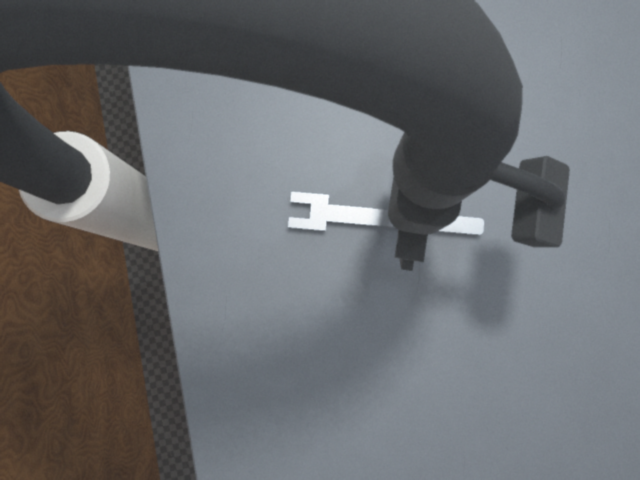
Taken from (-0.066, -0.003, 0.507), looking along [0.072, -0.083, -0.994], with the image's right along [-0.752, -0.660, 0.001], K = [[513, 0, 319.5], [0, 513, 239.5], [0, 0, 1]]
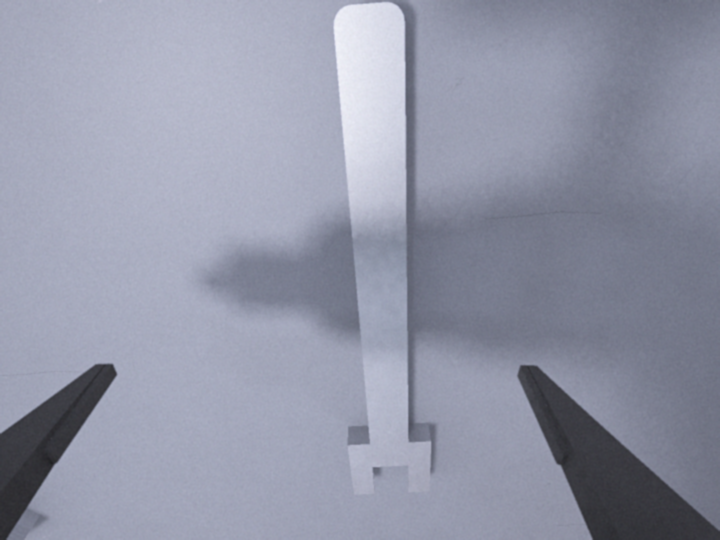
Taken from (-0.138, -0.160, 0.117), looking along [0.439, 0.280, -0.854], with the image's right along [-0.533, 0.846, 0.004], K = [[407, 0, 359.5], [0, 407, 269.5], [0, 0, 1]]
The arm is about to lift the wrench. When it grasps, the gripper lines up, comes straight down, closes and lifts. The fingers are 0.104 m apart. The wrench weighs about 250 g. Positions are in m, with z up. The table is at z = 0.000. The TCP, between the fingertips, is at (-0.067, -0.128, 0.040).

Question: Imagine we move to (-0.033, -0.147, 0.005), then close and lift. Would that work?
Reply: No.

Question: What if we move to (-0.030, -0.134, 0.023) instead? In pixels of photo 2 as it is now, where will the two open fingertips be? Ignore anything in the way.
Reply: (94, 393) and (408, 394)

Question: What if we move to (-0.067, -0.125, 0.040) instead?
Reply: (129, 373) and (527, 374)

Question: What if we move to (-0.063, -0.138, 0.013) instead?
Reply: (127, 300) and (458, 301)
